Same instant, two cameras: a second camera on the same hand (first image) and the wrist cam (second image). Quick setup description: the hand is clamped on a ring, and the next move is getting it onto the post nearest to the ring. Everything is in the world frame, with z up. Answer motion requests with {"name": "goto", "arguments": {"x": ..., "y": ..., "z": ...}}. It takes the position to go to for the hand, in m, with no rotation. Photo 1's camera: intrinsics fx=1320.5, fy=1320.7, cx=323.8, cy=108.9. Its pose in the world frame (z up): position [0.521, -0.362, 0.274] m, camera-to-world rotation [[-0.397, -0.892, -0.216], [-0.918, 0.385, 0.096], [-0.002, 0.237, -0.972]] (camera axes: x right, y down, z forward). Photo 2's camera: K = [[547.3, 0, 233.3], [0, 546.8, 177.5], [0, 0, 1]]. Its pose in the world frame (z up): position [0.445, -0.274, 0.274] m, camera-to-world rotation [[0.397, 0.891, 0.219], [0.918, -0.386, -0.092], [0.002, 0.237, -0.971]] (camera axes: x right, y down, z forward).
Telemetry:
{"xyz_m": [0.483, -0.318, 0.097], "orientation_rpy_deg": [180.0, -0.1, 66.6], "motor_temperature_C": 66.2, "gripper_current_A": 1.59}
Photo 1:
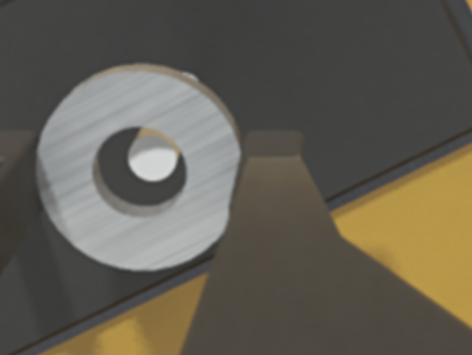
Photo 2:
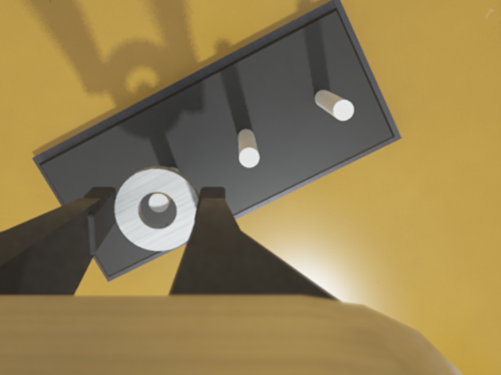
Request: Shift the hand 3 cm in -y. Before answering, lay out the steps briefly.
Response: Now at [0.483, -0.318, 0.097]
Move by [0.000, -0.030, 0.000]
x: 0.483 + 0.000 = 0.483
y: -0.318 - 0.030 = -0.348
z: 0.097 + 0.000 = 0.097
Answer: {"name": "goto", "arguments": {"x": 0.483, "y": -0.348, "z": 0.097}}
